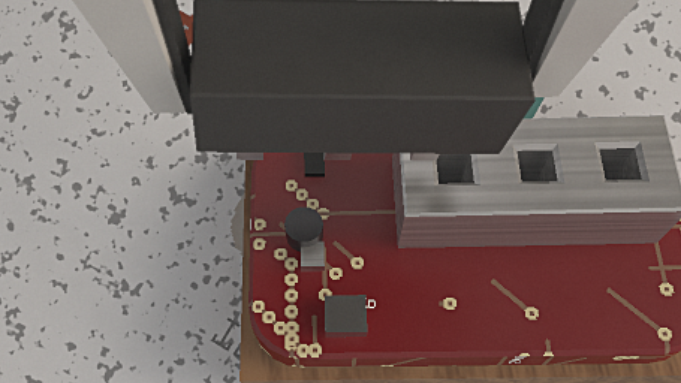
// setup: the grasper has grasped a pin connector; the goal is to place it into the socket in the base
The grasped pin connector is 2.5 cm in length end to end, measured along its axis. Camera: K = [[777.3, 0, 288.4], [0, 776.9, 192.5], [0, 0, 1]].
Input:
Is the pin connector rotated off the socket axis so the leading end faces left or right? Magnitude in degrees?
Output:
left, 6°
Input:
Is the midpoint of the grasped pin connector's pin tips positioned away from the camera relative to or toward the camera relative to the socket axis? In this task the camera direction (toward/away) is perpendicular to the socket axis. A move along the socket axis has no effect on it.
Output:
toward
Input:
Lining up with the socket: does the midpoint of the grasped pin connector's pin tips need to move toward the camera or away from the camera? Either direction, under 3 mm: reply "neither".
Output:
away
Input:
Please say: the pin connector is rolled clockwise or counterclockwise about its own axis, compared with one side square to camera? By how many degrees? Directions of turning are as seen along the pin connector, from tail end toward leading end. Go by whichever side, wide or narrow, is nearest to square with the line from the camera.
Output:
counterclockwise, 15°
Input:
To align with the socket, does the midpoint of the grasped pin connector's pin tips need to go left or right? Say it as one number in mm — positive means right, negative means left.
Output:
27.8
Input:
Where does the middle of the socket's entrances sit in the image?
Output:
[538, 163]
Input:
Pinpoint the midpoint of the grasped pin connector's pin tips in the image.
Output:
[336, 148]
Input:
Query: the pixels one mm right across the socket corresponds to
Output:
7.1
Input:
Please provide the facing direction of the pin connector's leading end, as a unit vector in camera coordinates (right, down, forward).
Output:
[-0.05, 0.40, 0.92]
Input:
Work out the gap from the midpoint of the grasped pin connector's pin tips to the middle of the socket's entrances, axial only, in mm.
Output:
7.3 mm
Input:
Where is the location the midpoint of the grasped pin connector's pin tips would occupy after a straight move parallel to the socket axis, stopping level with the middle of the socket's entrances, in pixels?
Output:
[336, 172]
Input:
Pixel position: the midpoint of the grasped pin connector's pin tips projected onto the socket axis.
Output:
[551, 138]
